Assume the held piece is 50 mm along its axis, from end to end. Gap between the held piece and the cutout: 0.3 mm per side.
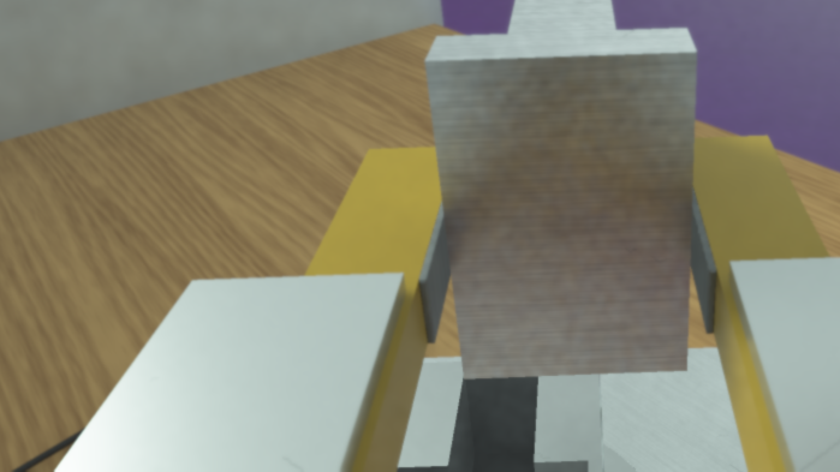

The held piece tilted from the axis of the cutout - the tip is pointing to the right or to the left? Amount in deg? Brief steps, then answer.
Tip at (575, 304)
50 mm back along its center line: (562, 19)
If it were straight, that would be at (562, 19)
The difference has a component of 0.0 px to the left
At about 7.05 px/mm, that's 0.0 / 7.05 = 0.0 mm
Its top leans asin(0.0 / 50) = 0° that way
=> 0°
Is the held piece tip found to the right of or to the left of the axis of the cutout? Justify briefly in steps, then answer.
Tip at (575, 304), cutout at (494, 433)
Gap along the axis ≈ 27.7 mm
Pushed straight in, it lands at (580, 427)
Its miss has a component of 86.3 px to the right
Scale that way ≈ 5.51 px/mm
Offset = 86.3 / 5.51 = 15.7 mm
=> right
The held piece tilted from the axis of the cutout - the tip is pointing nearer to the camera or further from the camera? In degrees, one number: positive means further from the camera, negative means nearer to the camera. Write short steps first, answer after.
Tip at (575, 304)
50 mm back along its center line: (562, 19)
If it were straight, that would be at (562, 19)
The difference has a component of 0.0 px further from the camera
At about 2.18 px/mm, that's 0.0 / 2.18 = 0.0 mm
Its top leans asin(0.0 / 50) = 0° that way
=> 0
